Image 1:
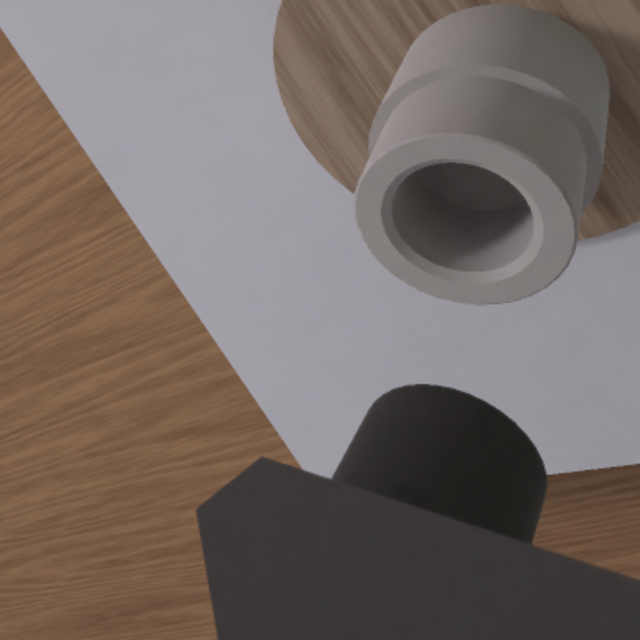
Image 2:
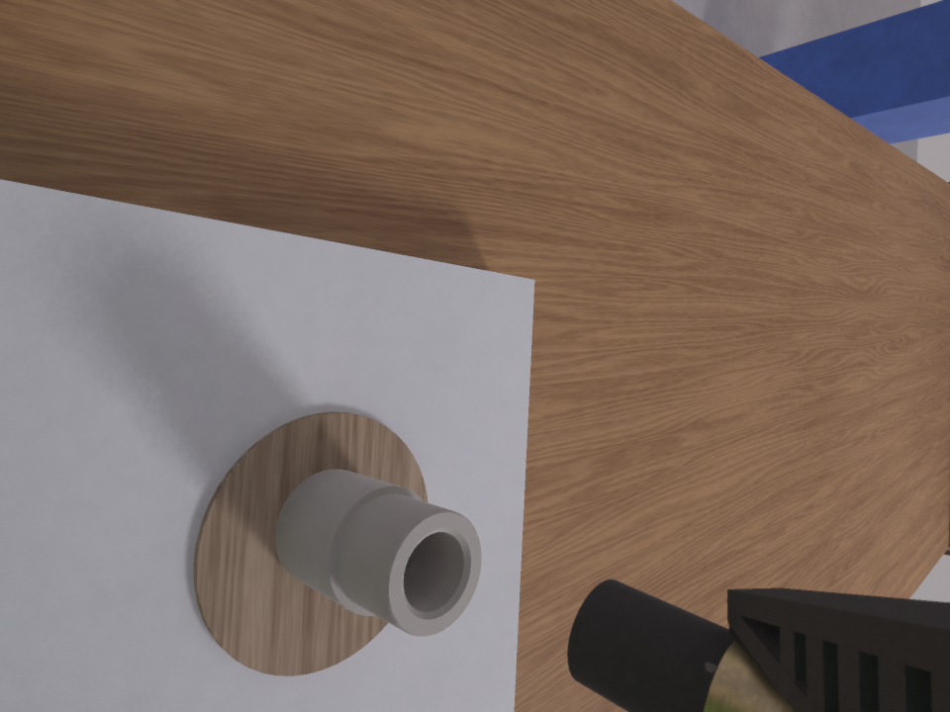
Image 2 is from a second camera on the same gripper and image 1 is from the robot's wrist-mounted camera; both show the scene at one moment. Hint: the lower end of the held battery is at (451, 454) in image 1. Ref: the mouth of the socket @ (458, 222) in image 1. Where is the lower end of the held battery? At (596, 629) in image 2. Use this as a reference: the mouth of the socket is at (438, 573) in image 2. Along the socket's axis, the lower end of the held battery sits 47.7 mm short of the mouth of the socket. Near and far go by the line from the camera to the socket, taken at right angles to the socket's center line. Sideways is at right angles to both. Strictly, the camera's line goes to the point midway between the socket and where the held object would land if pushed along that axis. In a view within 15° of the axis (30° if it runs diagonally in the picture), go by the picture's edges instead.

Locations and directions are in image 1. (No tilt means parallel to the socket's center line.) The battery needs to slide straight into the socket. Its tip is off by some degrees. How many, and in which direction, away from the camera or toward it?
3 degrees, away from the camera.
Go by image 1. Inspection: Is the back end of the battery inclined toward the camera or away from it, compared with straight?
The back end is inclined 3° toward the camera.
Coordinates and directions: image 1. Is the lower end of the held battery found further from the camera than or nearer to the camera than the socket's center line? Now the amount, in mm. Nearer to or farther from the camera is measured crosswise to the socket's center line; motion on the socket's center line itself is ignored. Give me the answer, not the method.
Further, 0.7 mm
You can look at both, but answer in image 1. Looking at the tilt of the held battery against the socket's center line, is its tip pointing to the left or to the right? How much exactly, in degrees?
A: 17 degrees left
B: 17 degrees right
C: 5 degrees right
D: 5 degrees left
C
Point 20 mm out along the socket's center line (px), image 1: (436, 296)
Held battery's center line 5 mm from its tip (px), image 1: (440, 482)
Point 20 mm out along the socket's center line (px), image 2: (499, 599)
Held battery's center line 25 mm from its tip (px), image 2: (738, 701)
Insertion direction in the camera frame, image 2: [-0.69, -0.03, 0.72]
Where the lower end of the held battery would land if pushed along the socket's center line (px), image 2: (426, 558)
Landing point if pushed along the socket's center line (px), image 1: (502, 237)
